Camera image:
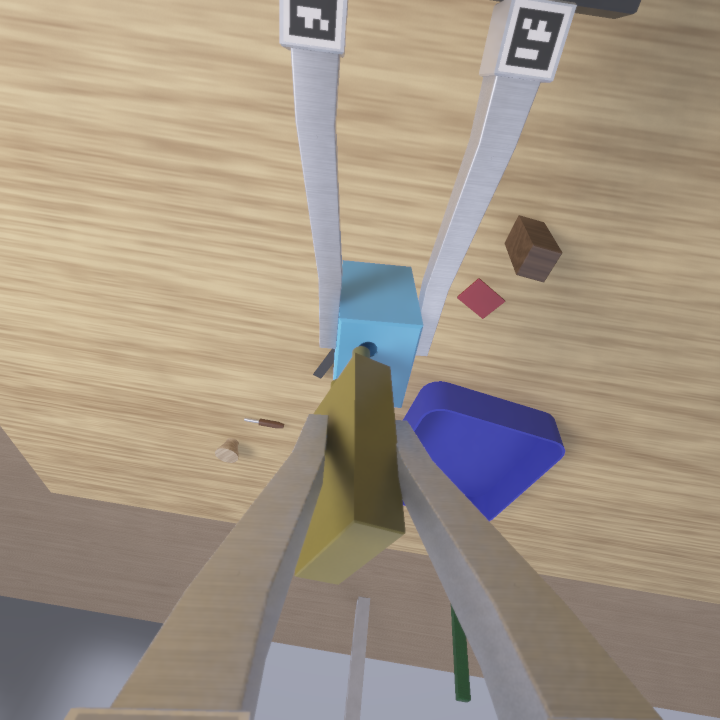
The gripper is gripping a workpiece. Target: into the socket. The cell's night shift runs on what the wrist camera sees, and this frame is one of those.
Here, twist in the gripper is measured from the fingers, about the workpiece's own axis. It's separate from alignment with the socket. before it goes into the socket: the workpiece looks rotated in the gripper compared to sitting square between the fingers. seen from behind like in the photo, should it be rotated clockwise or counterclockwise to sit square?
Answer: counterclockwise
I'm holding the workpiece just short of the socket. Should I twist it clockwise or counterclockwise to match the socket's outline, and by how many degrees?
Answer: Counterclockwise, 21.6 degrees.
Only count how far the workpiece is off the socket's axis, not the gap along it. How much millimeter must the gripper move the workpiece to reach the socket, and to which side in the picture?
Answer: 6.3 mm to the right
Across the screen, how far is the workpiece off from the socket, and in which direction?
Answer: 6.3 mm to the left
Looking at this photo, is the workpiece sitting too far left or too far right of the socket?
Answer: It's sitting too far left.
